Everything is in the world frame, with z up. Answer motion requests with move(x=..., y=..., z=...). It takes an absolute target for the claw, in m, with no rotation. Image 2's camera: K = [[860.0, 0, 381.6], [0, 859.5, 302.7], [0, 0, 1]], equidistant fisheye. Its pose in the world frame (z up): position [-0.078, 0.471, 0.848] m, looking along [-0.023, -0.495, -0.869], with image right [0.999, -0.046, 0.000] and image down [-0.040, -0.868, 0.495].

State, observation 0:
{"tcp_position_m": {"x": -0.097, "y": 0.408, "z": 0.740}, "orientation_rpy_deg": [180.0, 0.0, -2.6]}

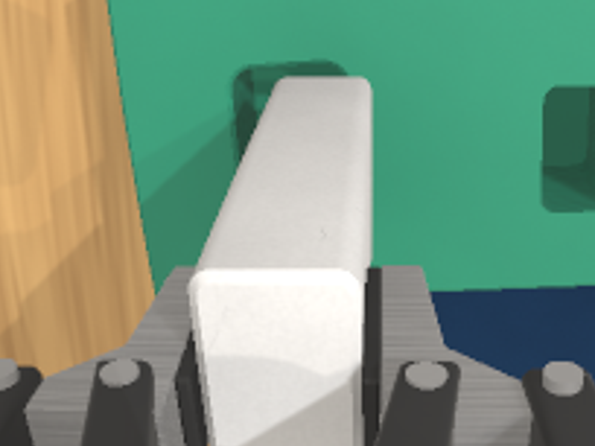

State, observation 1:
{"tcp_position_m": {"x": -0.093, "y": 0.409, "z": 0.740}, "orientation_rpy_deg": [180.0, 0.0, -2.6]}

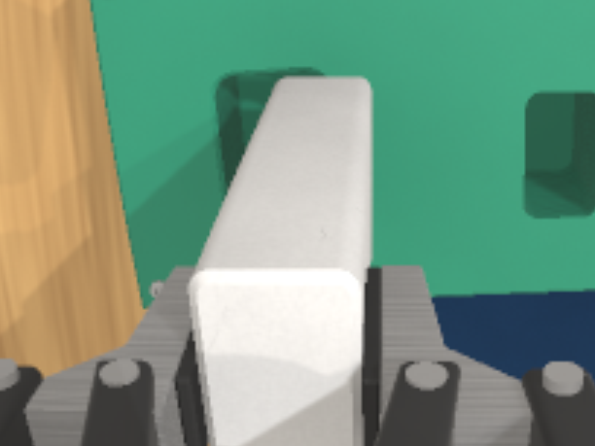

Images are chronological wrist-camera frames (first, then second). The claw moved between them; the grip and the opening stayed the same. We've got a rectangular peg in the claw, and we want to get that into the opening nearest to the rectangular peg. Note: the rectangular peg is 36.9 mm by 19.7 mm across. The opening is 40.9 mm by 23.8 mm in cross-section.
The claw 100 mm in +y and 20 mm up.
move(x=-0.093, y=0.509, z=0.760)
